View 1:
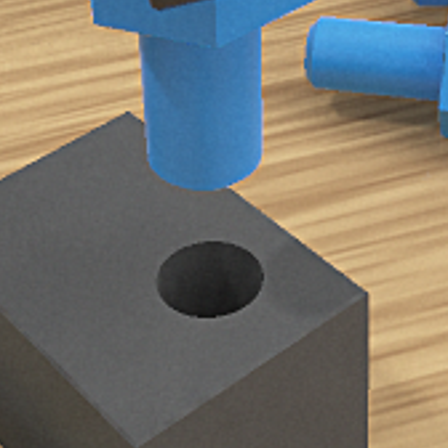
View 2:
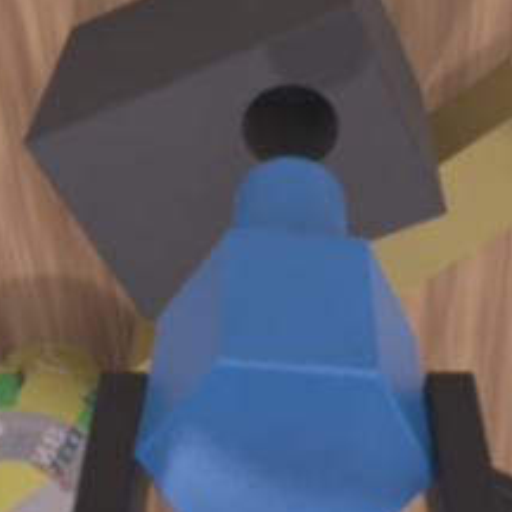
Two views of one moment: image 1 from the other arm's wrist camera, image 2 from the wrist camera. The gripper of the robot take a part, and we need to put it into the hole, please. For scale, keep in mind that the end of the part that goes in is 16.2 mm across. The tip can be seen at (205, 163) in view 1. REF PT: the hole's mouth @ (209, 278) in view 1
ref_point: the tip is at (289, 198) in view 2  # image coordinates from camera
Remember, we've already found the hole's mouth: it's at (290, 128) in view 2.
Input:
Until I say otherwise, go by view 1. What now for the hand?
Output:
Tilt the part's back end 2° left, pivoting on its tip. Shift the part 1.0 mm left. Then guide it straight in.
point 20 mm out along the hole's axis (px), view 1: (199, 180)
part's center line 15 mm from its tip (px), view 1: (201, 77)
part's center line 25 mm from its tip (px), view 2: (288, 298)
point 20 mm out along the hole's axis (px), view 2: (289, 193)
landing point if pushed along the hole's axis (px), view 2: (290, 122)
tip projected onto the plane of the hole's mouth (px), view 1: (216, 276)
